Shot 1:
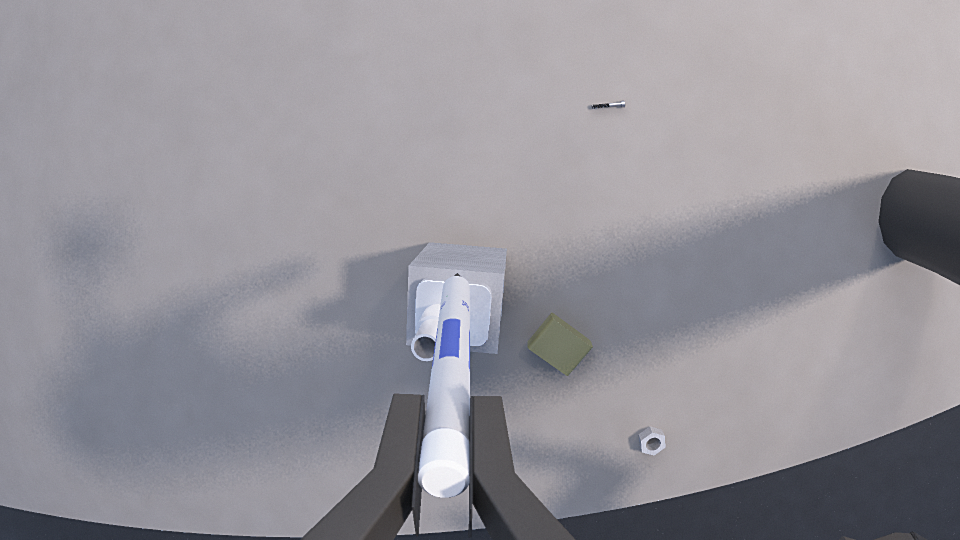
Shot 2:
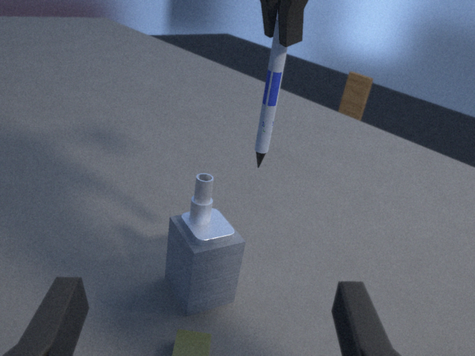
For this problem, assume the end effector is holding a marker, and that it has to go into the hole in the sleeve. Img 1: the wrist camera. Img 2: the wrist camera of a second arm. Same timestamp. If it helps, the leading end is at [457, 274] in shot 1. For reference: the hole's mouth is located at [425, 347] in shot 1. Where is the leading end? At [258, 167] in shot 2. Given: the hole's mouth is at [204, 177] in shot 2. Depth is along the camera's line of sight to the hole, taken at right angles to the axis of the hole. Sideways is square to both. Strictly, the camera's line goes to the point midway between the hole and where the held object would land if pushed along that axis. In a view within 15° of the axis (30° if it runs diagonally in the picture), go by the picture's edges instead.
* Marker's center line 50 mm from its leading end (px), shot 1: [454, 321]
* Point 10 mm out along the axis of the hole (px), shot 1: [421, 355]
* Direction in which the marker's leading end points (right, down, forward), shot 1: [-0.02, -0.32, 0.95]
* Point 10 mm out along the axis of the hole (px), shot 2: [206, 166]
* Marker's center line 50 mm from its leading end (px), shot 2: [267, 114]
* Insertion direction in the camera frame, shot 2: [-0.15, 0.87, 0.47]
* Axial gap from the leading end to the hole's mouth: 12 mm
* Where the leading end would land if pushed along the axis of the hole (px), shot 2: [255, 179]
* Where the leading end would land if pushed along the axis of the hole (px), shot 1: [460, 268]

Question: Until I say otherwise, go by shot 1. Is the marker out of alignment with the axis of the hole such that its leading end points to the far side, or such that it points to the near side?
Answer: Near side

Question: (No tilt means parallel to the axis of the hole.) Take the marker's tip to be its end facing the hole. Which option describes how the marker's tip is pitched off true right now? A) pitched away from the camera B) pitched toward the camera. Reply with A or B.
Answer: B

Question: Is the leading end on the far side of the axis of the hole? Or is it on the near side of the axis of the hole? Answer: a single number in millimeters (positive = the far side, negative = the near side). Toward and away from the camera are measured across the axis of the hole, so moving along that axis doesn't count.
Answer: -44

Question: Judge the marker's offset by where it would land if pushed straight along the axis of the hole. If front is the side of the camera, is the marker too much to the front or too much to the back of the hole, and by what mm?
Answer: Too much to the front, 44 mm.

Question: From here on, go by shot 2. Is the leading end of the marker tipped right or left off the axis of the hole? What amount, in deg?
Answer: Right, 1.2°
